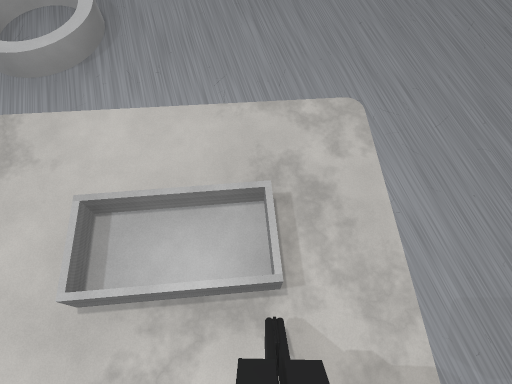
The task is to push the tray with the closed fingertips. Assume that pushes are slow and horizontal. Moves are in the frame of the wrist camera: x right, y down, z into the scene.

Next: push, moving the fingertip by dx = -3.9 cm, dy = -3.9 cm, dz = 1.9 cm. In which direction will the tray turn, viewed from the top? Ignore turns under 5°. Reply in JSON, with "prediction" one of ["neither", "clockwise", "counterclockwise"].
{"prediction": "counterclockwise"}

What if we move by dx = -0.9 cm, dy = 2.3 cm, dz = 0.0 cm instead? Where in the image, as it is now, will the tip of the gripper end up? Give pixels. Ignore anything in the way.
(255, 378)

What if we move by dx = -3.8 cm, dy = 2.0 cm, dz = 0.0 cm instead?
(197, 372)

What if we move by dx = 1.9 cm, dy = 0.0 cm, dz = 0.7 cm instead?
(309, 326)

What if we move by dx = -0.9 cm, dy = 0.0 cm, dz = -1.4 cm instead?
(256, 345)

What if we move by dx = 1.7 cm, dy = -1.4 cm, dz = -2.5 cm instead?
(317, 323)
